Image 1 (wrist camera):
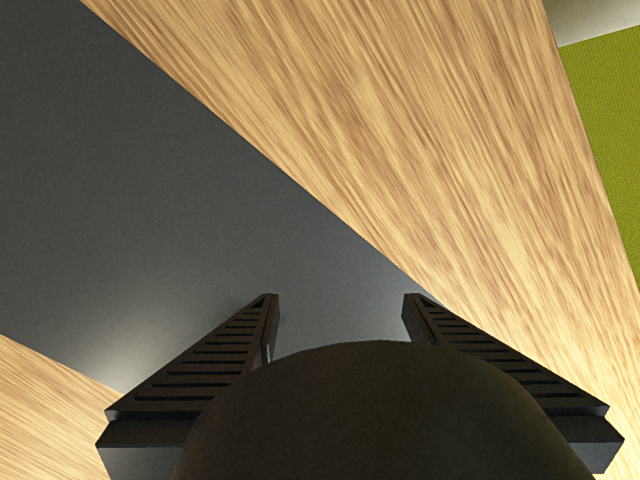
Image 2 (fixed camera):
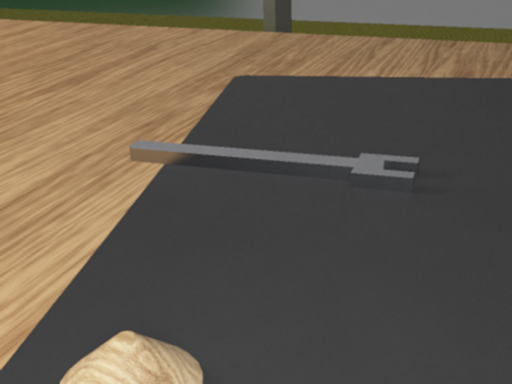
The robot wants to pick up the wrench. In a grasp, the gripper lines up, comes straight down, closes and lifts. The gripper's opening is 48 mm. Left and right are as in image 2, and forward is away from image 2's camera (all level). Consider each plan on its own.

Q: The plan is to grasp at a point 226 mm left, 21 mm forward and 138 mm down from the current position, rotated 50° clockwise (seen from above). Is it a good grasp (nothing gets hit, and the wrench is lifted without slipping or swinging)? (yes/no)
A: yes

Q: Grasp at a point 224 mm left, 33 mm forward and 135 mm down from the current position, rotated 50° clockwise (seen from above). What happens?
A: It's held firmly, and lifts cleanly.

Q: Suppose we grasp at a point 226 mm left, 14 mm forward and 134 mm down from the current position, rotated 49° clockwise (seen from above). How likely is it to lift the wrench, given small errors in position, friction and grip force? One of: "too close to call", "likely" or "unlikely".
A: too close to call
